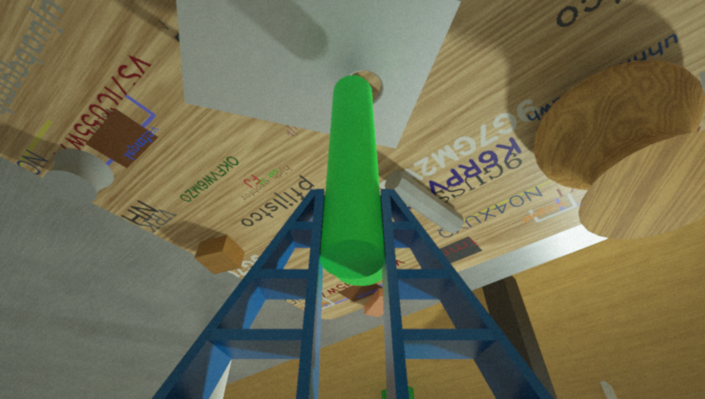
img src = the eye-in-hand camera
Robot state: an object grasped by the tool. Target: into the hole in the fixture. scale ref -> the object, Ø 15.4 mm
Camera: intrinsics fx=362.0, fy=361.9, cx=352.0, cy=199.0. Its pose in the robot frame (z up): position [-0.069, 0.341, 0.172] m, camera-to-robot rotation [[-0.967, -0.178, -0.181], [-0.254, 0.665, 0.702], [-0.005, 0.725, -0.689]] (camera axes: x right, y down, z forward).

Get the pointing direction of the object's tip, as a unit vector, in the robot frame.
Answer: [-0.01, 0.04, -1.00]
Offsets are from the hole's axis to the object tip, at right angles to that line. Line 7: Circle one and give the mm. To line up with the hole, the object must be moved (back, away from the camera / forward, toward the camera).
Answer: Back, away from the camera, 4.2 mm
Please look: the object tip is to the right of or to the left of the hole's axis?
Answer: left
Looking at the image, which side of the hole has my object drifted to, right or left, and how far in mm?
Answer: Left, 4.5 mm
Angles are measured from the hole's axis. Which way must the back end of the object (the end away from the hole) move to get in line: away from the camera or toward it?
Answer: Away from the camera
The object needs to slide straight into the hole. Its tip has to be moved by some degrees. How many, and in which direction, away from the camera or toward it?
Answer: 2 degrees, toward the camera.
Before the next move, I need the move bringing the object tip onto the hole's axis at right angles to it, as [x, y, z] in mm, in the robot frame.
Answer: [-5.5, 2.8, 0.0]
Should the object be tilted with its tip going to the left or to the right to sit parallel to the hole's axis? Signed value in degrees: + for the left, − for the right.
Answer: 0
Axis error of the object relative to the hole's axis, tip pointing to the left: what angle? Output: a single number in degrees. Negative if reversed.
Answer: 0
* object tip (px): [352, 93]
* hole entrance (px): [363, 89]
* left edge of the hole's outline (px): [344, 89]
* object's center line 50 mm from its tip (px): [352, 175]
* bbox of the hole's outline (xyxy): [344, 71, 381, 105]
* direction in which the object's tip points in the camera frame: [0.00, -0.70, 0.72]
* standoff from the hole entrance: 10.7 mm
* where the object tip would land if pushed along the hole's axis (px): [352, 80]
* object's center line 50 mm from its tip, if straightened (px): [351, 180]
